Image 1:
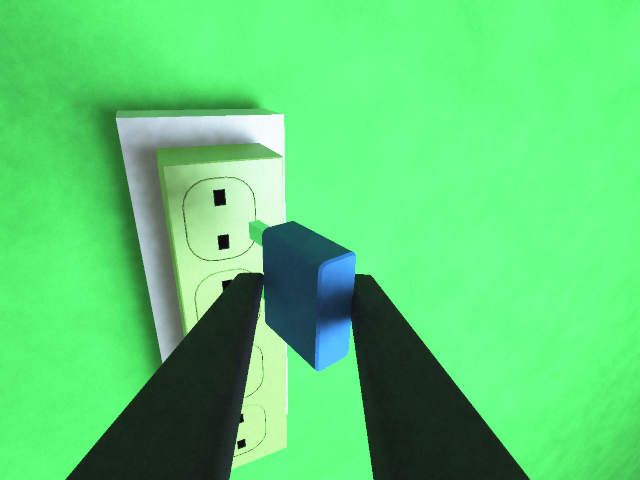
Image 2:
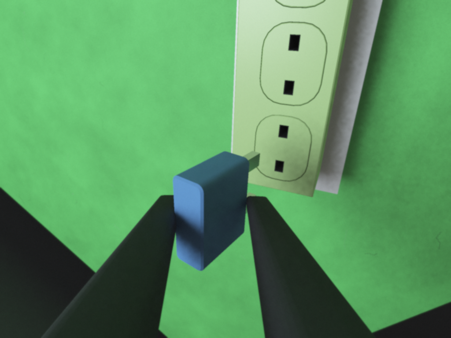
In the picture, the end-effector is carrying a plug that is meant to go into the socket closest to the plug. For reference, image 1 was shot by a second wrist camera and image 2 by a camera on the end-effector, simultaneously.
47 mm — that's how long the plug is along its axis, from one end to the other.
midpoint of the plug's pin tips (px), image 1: (254, 255)
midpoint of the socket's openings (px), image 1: (221, 220)
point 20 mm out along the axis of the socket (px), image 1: (232, 236)
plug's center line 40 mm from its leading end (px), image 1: (322, 304)
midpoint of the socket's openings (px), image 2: (281, 149)
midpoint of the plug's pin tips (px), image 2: (254, 179)
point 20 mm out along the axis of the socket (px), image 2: (272, 162)
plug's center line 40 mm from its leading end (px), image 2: (199, 218)
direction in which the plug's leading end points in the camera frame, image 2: [0.59, -0.34, 0.73]
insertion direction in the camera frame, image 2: [0.38, -0.41, 0.83]
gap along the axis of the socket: 40.8 mm
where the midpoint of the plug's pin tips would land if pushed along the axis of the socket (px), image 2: (275, 148)
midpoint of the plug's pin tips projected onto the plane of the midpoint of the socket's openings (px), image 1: (229, 219)
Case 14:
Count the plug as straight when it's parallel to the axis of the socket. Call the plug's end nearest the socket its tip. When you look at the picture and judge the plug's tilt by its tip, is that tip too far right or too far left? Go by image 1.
The tip is too far left.
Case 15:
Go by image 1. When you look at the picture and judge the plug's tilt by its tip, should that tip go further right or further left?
The tip should go further right.
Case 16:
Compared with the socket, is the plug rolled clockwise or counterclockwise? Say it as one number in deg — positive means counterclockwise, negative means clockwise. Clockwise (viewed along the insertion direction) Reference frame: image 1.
0
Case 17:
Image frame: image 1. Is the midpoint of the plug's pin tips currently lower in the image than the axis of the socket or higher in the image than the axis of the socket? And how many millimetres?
higher, 0.1 mm
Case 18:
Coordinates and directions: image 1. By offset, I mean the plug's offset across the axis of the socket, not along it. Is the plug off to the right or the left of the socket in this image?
The right
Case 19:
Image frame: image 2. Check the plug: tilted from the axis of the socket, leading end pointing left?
no
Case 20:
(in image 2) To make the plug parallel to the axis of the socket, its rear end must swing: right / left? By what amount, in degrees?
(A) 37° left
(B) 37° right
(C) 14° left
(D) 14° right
D
